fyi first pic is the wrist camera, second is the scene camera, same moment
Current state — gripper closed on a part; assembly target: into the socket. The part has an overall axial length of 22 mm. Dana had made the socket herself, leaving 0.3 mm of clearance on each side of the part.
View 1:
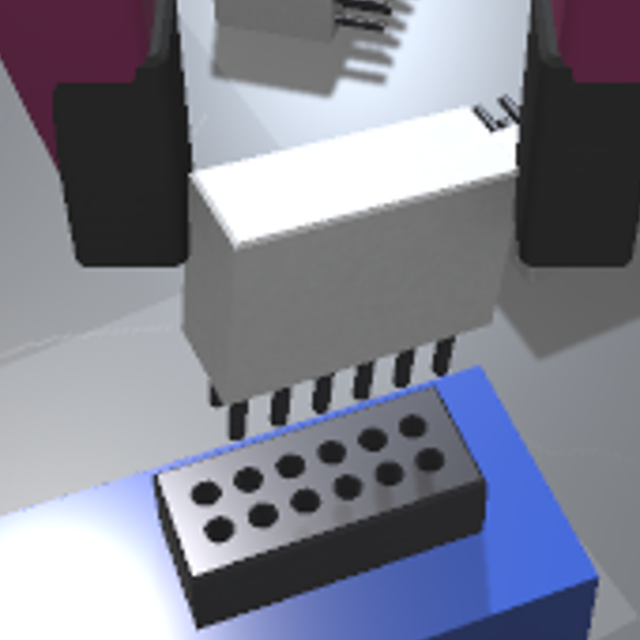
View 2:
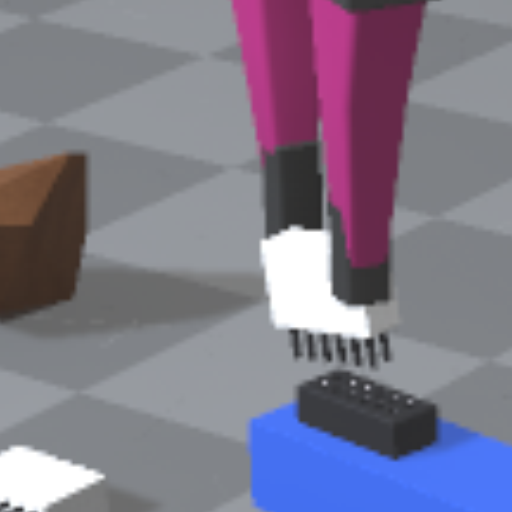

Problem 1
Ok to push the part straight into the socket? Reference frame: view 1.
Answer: No. Tilt the part's top 7° left and 4° towards the camera, pivoting on its lower end. Roll it 6° clockwise, as seen from its top. Move the part 1.2 mm left and 3.6 mm towards the camera. Then push it straight in.
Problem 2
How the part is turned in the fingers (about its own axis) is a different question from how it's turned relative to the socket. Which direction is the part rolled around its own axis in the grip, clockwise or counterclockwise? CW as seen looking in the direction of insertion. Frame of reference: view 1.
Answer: counterclockwise
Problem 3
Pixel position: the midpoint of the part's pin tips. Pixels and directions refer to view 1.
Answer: (330,384)
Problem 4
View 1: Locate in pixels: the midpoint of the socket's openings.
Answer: (319,476)
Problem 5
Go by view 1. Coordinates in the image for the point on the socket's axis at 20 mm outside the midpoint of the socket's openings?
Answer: (311,311)
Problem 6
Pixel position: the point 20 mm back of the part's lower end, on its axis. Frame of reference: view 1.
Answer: (357,190)
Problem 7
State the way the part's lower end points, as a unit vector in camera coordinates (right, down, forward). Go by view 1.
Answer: [-0.10, 0.76, 0.64]
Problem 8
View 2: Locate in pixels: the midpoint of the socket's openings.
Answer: (366,394)
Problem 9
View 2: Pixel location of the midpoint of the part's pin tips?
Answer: (342,359)
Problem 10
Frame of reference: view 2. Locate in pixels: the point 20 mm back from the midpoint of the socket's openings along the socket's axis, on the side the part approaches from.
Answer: (361,287)
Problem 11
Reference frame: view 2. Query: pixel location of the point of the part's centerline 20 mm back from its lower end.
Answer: (324,250)
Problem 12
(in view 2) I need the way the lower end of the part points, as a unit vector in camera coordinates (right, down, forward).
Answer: [0.17, 0.95, 0.28]
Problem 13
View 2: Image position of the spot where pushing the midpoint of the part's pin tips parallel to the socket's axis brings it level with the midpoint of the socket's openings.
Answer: (344,396)
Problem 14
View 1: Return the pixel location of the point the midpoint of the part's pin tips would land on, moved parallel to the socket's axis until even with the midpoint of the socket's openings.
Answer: (332,438)
